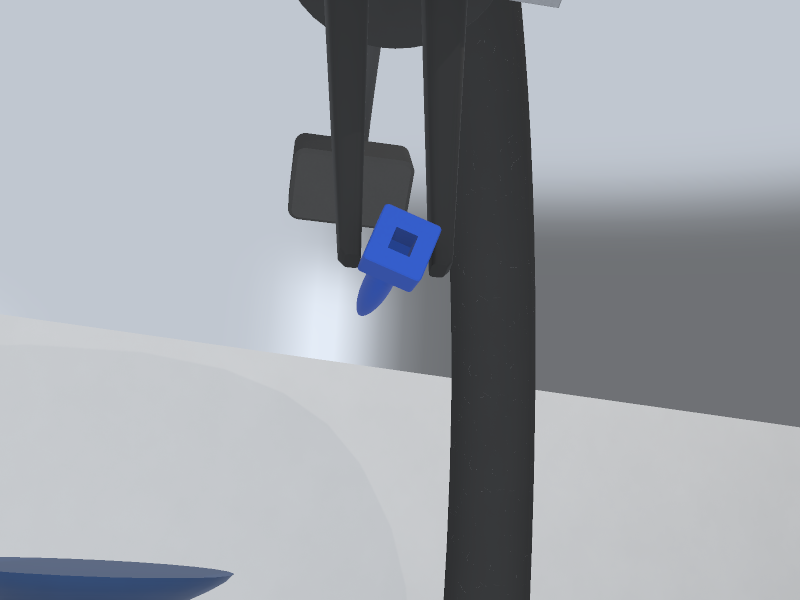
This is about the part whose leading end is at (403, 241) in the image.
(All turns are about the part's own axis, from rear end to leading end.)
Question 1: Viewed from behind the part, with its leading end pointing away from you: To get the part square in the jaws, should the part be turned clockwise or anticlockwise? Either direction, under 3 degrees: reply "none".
clockwise
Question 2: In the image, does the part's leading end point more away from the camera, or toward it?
toward
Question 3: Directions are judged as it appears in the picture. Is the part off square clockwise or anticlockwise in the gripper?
clockwise
